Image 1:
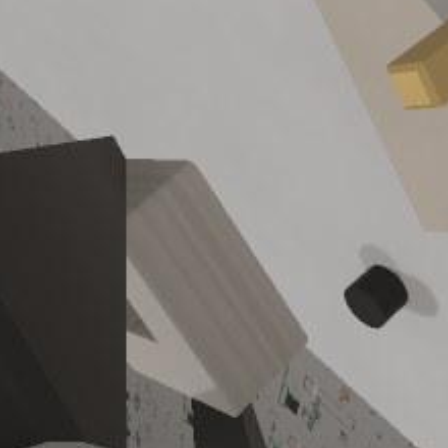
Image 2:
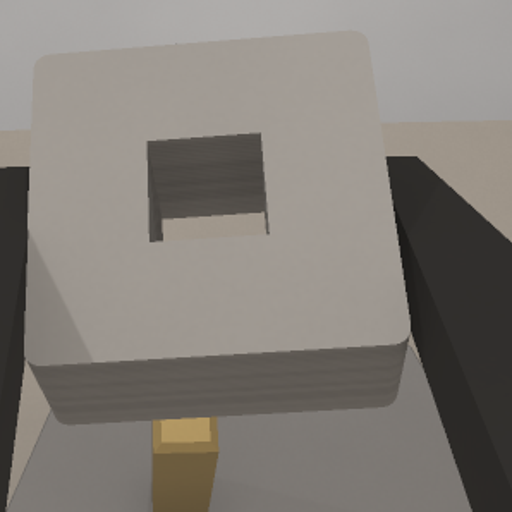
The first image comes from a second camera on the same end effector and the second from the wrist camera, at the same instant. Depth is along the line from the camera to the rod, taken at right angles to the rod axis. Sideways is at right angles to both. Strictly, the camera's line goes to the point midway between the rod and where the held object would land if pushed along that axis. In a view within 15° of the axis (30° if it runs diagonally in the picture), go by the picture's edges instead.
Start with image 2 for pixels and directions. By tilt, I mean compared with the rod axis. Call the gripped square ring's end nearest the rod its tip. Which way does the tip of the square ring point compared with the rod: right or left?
Right

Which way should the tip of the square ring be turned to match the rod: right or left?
Left

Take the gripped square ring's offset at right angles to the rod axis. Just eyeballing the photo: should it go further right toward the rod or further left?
It should go further left.
